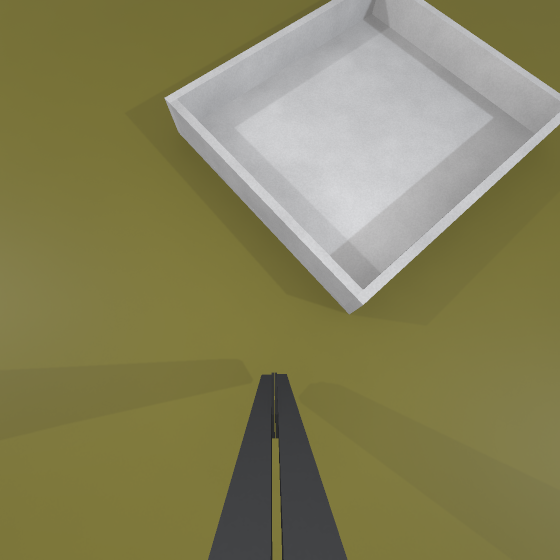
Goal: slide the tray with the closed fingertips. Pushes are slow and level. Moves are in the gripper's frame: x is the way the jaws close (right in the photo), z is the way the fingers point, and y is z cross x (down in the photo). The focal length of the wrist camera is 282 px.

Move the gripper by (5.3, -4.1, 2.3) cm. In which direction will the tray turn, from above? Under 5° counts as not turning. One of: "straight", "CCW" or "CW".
CCW
